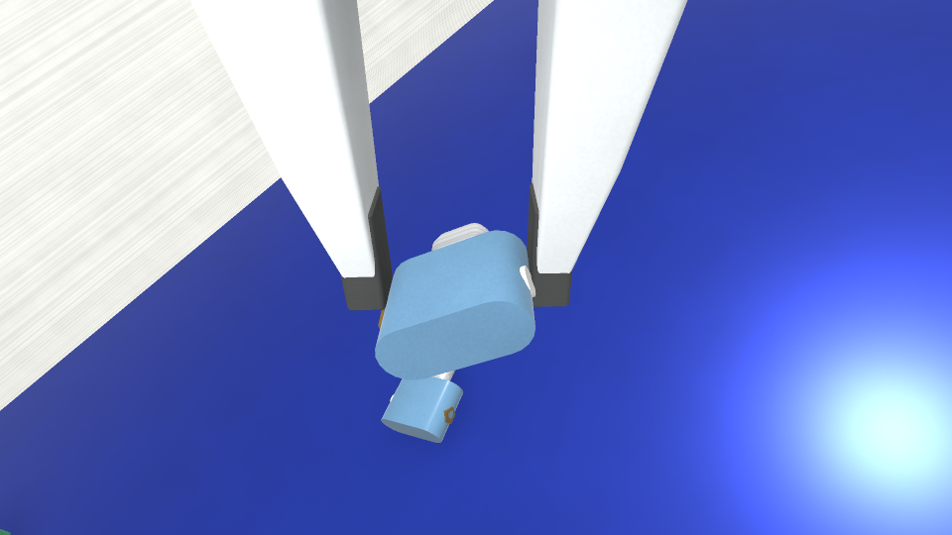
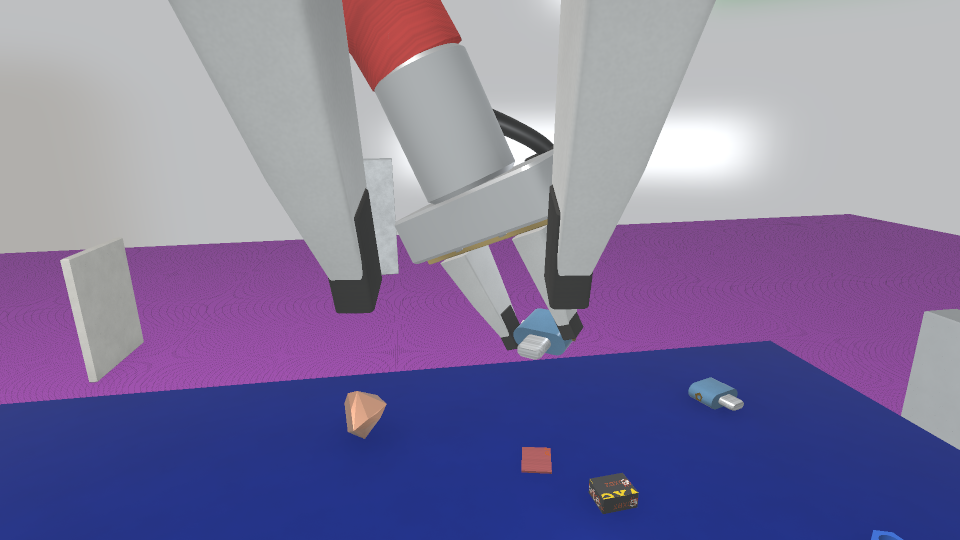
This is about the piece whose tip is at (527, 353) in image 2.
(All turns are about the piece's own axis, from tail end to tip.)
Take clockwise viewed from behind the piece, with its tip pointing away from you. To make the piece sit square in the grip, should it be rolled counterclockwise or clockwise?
Clockwise

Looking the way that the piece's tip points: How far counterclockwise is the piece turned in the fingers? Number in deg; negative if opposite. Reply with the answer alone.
22

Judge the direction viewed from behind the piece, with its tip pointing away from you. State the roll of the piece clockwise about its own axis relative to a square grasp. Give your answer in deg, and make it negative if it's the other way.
-22
